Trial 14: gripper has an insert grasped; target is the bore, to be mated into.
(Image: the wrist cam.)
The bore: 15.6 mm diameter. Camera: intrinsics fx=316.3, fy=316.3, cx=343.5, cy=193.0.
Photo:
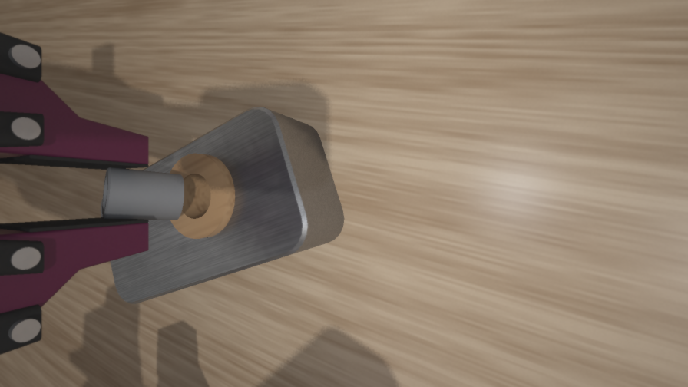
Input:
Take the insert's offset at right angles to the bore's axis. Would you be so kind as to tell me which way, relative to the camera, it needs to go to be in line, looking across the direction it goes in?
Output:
Toward the camera
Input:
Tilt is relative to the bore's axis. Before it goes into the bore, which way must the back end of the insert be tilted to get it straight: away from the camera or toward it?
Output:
The back end must be tilted 25° toward the camera.
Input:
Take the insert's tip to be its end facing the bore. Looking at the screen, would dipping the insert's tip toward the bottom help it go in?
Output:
No
